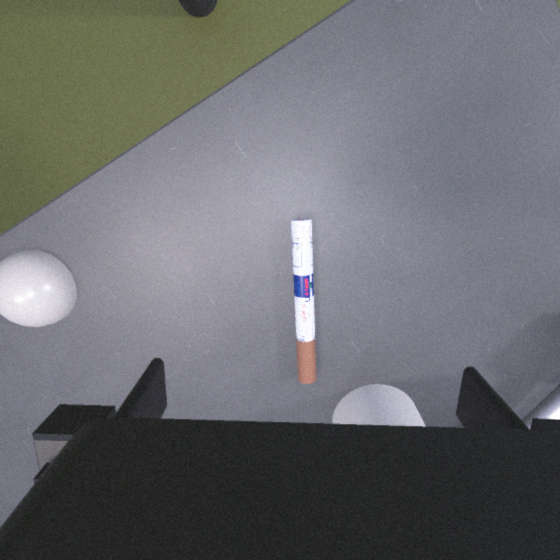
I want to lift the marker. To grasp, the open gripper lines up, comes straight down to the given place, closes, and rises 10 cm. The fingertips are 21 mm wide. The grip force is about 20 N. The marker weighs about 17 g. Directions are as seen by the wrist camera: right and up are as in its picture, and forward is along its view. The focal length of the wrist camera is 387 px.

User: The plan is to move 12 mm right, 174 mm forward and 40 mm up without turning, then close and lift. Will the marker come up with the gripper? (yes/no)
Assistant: yes
